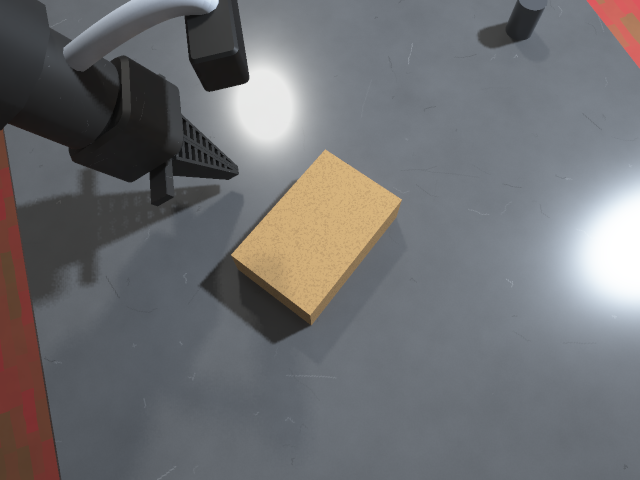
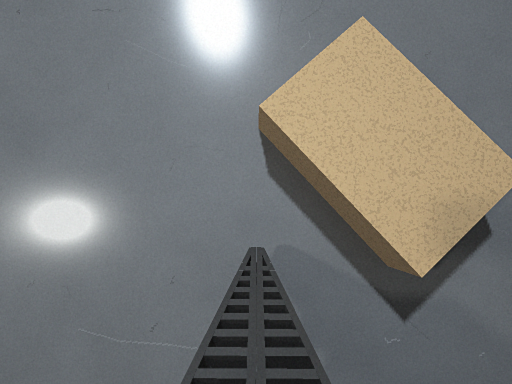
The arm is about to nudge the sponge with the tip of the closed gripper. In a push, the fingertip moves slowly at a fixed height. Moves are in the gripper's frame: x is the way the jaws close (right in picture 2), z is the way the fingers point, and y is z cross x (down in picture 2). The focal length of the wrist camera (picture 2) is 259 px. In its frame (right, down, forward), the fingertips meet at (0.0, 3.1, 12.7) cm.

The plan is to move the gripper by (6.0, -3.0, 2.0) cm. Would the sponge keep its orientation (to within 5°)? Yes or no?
No
